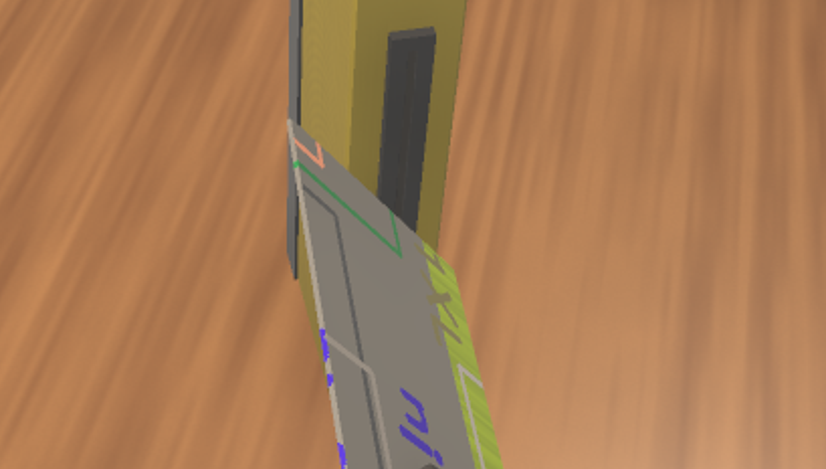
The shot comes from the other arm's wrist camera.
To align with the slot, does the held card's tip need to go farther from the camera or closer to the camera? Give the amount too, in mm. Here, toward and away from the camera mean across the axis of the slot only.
farther, 4 mm
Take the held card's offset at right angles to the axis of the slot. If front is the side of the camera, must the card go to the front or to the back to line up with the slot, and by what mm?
To the back, 4 mm.
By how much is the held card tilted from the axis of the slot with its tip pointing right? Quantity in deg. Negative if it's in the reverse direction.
5
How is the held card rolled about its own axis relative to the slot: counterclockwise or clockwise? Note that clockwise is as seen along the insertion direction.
counterclockwise
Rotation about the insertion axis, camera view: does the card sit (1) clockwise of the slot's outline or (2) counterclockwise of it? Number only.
2
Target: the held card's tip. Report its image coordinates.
(375, 198)
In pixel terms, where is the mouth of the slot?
(403, 162)
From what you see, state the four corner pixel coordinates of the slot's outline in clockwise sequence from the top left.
(408, 56), (416, 55), (398, 255), (391, 256)
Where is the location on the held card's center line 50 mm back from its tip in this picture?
(426, 443)
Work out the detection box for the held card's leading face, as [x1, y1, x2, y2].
[291, 121, 449, 267]
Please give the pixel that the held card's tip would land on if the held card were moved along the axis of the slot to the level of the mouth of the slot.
(363, 162)
